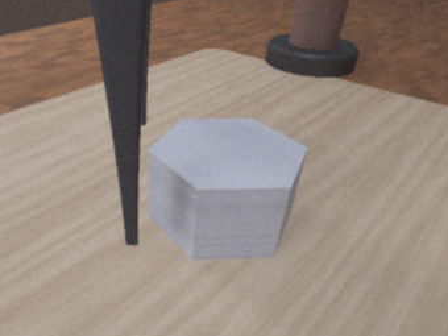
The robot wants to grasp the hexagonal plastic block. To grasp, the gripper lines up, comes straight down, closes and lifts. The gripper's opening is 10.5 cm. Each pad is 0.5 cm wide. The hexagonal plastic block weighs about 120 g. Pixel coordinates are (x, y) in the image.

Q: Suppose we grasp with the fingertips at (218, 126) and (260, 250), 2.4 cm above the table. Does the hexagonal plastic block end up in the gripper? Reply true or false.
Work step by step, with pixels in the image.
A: Way in: clear.
The fingers overlap it by 1.4 cm from their tips.
Width at the pads: 6.4 cm
Once gripped, the pads press on it head-on.
Weight: about 120 g
Center of mass: (224, 183), 0.4 cm horizontally from the middle of where it's gripped
The pads can hold that.
Answer: true
